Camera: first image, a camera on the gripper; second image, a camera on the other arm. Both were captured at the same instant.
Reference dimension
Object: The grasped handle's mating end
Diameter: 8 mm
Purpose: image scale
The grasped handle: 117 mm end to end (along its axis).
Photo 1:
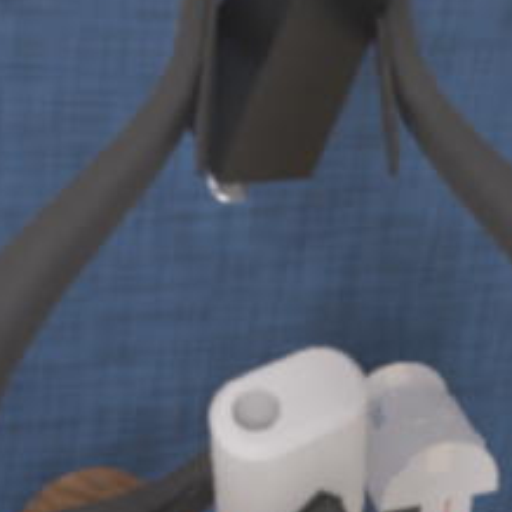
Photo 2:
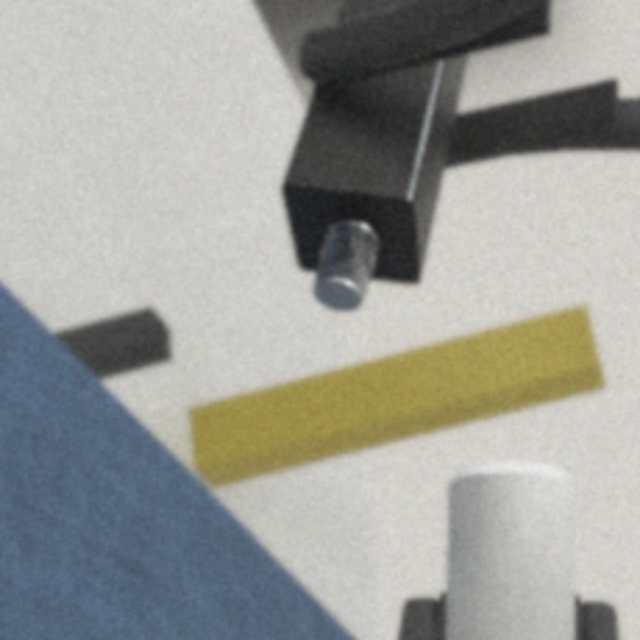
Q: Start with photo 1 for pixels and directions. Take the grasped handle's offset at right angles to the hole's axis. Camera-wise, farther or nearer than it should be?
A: Farther

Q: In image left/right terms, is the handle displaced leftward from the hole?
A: Yes

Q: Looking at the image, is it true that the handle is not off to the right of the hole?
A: Yes

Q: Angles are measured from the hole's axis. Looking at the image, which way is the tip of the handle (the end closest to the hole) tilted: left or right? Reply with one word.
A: left

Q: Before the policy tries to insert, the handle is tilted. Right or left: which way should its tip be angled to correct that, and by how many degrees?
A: Right, 19.3 degrees
